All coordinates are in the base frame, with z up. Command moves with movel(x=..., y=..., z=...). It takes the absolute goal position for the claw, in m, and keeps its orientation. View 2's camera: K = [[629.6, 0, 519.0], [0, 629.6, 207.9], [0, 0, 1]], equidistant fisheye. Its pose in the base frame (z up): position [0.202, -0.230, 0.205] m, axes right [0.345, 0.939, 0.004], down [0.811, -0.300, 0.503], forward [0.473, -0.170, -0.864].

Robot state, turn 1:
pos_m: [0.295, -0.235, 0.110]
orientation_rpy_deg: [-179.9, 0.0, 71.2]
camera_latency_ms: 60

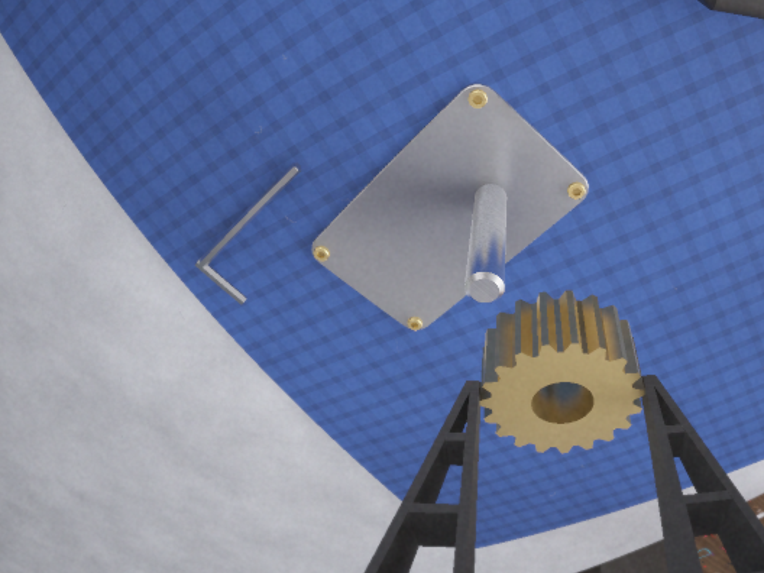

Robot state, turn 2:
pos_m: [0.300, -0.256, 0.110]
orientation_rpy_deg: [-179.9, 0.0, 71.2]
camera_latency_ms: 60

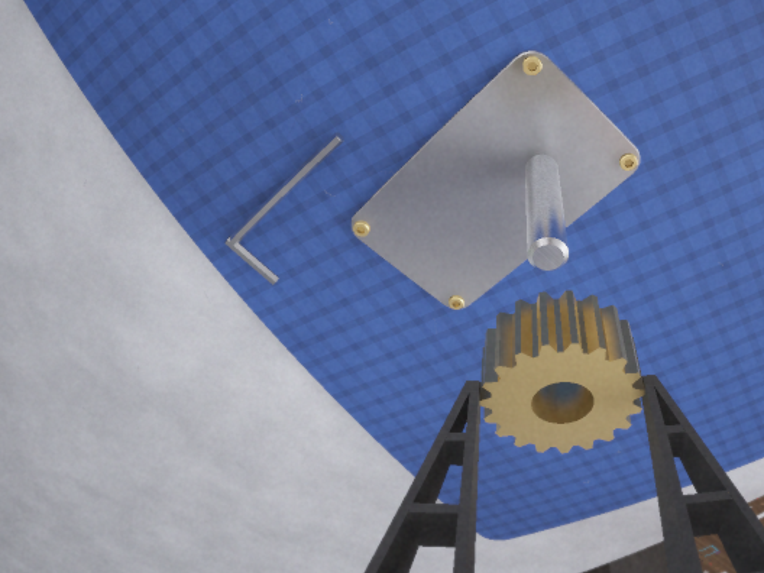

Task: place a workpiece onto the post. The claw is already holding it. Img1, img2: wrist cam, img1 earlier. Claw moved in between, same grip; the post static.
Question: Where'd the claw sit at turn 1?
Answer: [0.295, -0.235, 0.110]

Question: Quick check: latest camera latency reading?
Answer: 60 ms

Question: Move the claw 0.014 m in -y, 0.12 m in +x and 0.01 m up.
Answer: movel(x=0.420, y=-0.270, z=0.120)
